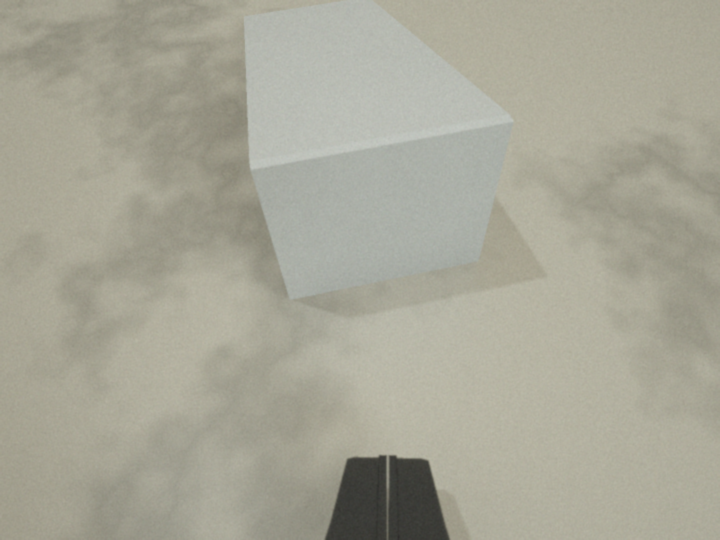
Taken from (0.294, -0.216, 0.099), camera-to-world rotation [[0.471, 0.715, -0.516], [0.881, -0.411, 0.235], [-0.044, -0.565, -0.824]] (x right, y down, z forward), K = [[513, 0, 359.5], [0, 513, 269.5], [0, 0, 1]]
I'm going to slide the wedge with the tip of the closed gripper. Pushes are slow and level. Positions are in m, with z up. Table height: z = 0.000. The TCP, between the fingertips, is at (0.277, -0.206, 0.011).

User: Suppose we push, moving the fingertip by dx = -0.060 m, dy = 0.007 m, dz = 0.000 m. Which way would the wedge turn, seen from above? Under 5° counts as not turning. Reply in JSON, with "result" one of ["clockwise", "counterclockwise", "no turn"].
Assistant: {"result": "clockwise"}

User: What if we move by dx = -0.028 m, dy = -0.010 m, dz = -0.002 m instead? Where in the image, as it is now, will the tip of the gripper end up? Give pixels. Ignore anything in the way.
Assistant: (267, 367)

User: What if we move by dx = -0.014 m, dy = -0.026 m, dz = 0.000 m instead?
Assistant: (209, 476)
